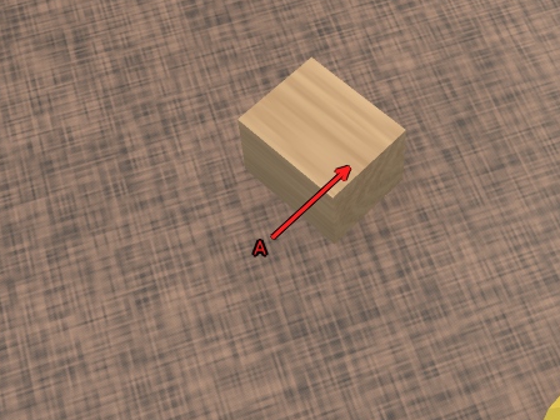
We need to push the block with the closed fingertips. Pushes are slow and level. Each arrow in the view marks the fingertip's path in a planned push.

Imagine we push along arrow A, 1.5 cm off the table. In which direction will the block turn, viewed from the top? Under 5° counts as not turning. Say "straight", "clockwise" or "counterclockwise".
counterclockwise
